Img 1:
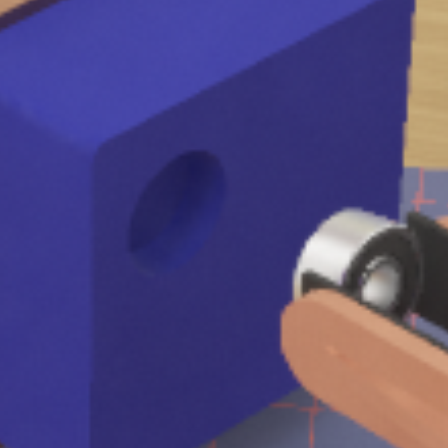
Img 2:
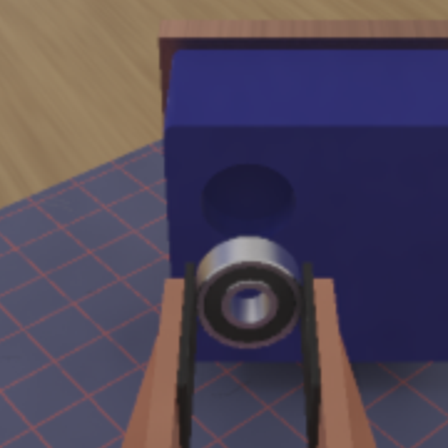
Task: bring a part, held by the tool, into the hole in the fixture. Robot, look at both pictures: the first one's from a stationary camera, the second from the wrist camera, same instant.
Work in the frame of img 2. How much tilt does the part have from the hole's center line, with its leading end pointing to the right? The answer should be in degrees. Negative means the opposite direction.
-2
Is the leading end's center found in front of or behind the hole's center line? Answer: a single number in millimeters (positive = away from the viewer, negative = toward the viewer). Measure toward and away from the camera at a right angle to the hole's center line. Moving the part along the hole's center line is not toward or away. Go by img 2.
-5
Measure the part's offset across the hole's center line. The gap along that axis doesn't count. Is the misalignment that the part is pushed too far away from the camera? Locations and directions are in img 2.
No
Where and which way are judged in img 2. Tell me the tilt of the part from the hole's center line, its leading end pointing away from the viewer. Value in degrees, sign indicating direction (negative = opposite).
7
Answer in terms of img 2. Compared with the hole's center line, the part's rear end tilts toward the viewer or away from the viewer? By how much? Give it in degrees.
7 degrees toward
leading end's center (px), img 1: (338, 275)
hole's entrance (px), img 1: (177, 213)
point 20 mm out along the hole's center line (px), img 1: (283, 273)
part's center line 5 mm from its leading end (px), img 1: (367, 286)
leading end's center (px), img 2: (247, 282)
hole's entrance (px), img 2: (248, 203)
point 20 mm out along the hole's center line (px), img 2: (248, 267)
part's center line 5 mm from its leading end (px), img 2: (249, 298)
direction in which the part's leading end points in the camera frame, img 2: [-0.04, -0.48, 0.88]
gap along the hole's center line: 30 mm
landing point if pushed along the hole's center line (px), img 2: (248, 184)
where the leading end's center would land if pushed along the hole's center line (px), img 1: (177, 185)
